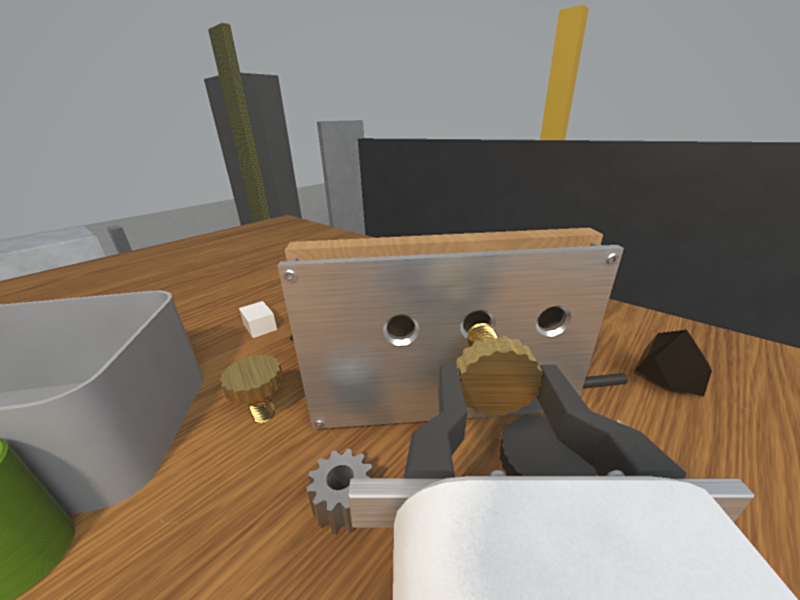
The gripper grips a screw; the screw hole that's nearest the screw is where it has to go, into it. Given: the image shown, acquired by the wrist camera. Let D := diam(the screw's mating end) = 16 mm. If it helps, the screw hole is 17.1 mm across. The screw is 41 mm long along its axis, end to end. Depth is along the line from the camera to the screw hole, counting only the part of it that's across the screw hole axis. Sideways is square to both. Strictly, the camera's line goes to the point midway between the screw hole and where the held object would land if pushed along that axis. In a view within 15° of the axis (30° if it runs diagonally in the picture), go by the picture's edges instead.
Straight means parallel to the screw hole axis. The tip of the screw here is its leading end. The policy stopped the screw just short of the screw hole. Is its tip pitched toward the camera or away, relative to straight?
Its tip is pitched away from the camera.
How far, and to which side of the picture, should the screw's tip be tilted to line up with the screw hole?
3.0° to the left
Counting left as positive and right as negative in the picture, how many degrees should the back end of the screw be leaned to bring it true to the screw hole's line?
-3.0°
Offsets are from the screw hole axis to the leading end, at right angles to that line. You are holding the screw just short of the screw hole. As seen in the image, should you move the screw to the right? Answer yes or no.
Yes
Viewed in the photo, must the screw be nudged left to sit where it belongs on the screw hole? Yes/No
No
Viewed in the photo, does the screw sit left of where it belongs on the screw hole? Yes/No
Yes
